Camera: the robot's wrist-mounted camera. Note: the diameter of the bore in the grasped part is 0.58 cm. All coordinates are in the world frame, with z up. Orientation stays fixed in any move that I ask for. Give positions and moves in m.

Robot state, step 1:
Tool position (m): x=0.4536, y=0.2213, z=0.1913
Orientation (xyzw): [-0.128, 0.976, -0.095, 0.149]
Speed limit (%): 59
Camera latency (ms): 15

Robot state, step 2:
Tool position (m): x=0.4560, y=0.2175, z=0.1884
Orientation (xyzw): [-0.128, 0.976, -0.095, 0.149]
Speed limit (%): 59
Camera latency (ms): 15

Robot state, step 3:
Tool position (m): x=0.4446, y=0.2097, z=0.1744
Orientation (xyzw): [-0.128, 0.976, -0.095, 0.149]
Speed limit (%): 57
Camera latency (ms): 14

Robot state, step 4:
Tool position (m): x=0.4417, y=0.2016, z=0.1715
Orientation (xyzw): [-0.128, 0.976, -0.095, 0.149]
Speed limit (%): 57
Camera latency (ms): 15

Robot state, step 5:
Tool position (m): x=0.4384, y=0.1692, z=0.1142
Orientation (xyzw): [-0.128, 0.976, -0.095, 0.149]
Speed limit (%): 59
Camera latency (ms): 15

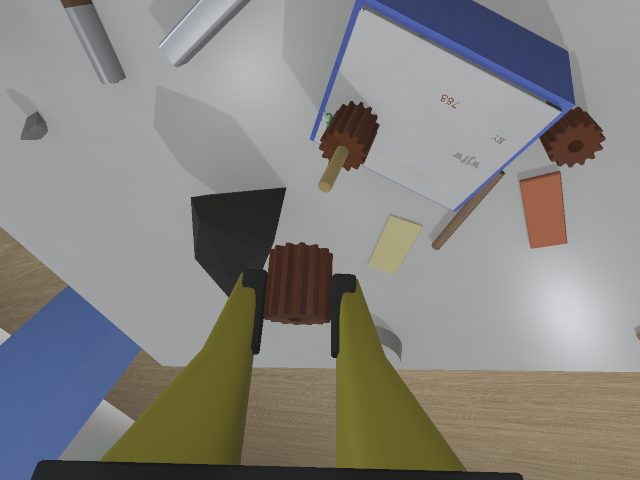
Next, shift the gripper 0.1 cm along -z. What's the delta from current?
x=0.0000, y=0.0000, z=-0.0010
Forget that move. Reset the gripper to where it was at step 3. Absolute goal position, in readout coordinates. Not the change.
x=0.4446, y=0.2097, z=0.1744
